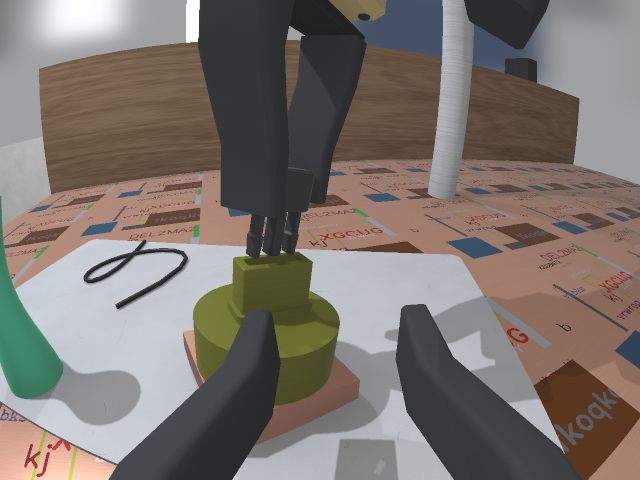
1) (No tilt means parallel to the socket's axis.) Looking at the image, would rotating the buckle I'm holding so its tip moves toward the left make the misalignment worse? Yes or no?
Yes
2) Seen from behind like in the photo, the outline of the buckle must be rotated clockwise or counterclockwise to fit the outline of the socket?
clockwise
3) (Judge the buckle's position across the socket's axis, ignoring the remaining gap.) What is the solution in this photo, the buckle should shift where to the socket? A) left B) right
B
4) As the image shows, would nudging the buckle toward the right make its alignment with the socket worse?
No
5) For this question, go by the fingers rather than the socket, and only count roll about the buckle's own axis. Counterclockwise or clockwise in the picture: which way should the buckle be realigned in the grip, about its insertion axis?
counterclockwise
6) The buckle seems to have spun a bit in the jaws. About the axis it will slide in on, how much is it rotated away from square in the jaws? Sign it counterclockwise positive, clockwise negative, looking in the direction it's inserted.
-19°
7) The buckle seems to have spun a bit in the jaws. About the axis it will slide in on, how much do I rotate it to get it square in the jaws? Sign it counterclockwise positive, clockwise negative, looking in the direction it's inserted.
19°
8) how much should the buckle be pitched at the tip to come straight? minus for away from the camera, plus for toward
-2°
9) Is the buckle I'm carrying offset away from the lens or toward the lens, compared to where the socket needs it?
It's offset away from the lens.
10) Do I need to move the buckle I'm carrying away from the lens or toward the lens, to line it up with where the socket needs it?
I need to move it toward the lens.
